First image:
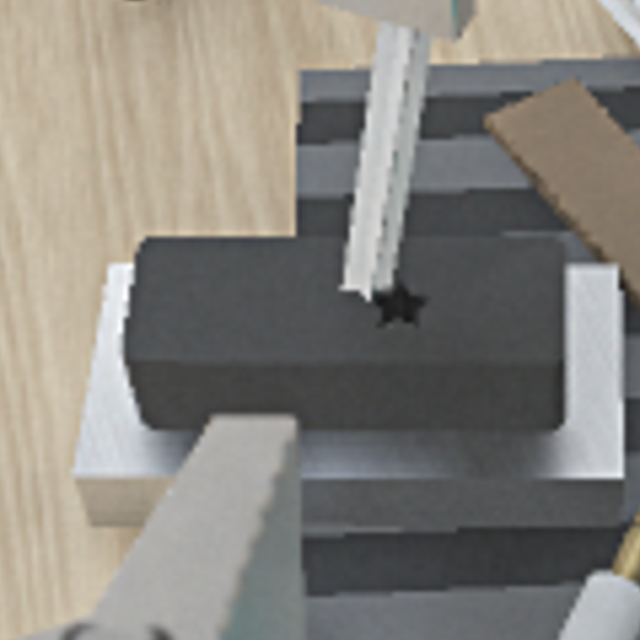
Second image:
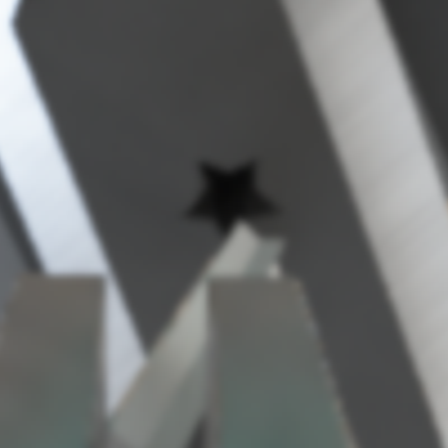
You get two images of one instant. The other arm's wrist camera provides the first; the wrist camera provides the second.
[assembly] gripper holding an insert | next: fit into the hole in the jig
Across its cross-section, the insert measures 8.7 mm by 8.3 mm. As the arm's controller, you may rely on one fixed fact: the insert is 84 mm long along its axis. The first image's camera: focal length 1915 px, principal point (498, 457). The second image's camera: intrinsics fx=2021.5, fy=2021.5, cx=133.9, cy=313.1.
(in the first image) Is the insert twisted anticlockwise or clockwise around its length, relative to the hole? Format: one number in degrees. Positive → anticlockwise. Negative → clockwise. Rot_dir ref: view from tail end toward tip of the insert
-22
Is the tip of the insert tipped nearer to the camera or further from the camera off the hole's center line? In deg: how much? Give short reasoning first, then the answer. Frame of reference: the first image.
If it were straight, the insert would be seen about 41° from end-on
It's seen about 45° from end-on
Its tail end leans 45 - 41 = 4° further from the camera, so its tip points nearer to the camera
=> 4 degrees nearer
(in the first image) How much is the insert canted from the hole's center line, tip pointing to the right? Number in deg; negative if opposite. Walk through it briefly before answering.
Tip at (365, 281)
50 mm back along its center line: (399, 53)
If it were straight, that would be at (342, 69)
The difference has a component of 59.0 px to the right
At about 6.51 px/mm, that's 59.0 / 6.51 = 9.1 mm
Its tail end leans asin(9.1 / 50) = 10° that way, so its tip points to the left
=> -10
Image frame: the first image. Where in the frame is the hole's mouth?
(400, 304)
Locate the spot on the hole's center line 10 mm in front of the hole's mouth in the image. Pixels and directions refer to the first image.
(396, 267)
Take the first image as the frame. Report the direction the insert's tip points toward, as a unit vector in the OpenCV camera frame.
[-0.16, 0.64, 0.75]
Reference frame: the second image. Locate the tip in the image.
(252, 260)
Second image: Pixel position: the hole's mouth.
(230, 199)
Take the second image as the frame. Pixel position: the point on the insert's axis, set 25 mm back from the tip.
(226, 309)
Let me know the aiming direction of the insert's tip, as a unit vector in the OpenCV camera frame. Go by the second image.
[0.16, -0.22, 0.96]
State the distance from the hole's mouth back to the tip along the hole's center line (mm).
6.6
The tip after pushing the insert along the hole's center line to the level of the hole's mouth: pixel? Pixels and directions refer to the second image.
(250, 242)
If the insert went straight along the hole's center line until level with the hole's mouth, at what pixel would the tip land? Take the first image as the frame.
(367, 306)
